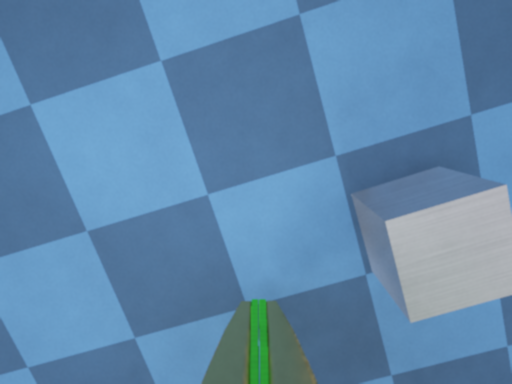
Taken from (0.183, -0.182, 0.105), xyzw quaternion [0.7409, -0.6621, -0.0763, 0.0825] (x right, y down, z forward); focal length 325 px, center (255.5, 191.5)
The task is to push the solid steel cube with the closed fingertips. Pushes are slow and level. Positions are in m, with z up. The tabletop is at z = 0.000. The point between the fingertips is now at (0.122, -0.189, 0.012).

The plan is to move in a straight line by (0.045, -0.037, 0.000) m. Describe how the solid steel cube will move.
It slides, and turns clockwise by about 25° (seen from above).

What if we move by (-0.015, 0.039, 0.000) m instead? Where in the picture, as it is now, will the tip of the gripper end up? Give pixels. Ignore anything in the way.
(134, 341)
